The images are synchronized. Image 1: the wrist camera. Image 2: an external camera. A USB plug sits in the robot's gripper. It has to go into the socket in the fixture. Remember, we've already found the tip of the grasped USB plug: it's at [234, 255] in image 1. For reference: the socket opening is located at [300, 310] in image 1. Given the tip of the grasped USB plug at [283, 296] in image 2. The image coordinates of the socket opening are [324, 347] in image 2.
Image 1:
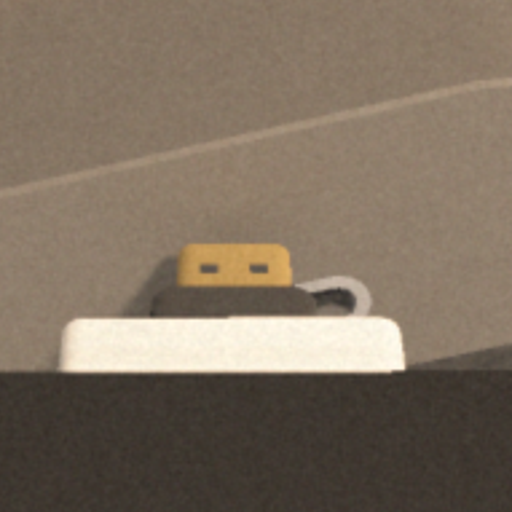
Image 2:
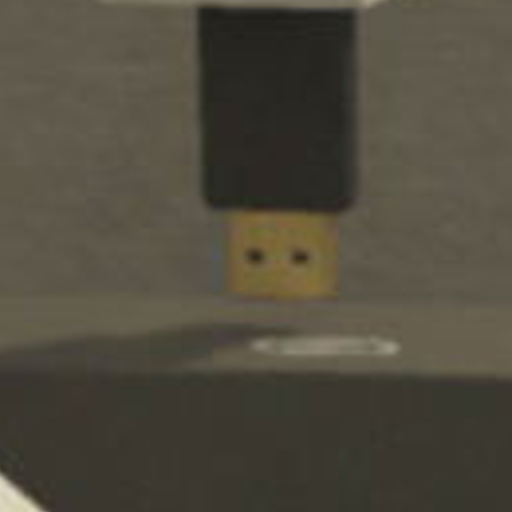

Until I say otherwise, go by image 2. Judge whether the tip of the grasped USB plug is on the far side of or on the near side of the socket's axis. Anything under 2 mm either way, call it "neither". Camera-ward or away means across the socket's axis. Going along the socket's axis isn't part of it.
Far side

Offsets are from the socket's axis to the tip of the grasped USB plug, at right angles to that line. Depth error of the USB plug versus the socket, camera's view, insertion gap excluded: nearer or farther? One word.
farther

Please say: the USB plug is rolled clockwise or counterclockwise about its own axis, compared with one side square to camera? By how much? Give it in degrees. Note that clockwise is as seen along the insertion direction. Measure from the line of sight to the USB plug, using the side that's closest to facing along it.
Clockwise, 16 degrees

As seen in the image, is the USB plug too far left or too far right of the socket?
Too far left

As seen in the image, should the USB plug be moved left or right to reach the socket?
Right

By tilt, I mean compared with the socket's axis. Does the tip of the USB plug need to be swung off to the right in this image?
No.

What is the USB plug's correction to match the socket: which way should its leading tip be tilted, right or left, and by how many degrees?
Left, 2 degrees

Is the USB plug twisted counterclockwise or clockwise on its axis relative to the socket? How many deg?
Clockwise, 14 degrees
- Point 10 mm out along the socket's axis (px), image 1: [309, 395]
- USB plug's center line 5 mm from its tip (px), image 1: [233, 296]
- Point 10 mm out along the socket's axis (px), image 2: [326, 216]
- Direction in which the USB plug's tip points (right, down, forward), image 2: [0.00, 0.96, 0.27]
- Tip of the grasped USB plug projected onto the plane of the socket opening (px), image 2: [282, 323]
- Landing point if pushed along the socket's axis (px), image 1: [233, 238]

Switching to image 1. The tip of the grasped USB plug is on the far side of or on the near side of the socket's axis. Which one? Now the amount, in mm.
Near side, 7.5 mm
